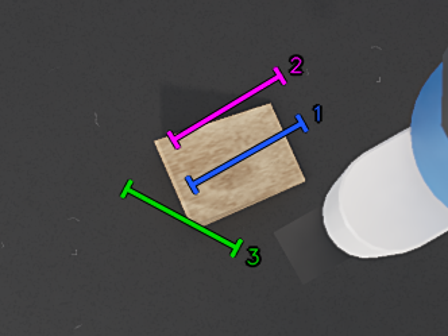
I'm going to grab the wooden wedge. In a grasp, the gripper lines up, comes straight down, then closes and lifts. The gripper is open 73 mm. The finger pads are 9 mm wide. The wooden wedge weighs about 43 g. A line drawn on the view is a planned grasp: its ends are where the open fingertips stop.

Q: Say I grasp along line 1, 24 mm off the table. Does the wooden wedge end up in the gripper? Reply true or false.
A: false
